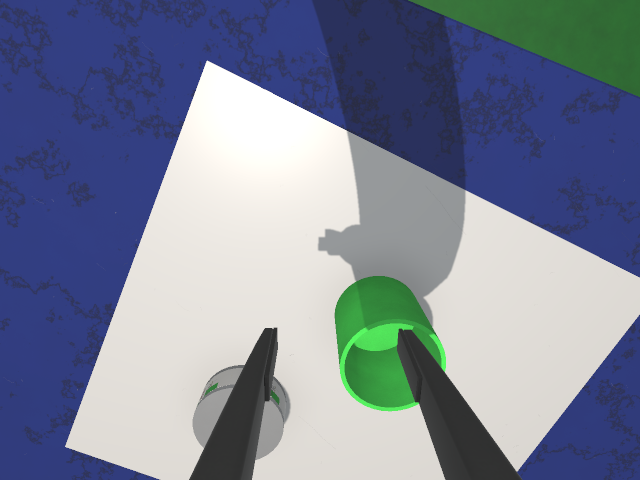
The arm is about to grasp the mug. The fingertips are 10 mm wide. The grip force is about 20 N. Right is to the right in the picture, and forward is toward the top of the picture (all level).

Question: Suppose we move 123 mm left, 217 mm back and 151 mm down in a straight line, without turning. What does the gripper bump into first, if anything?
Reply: Nothing
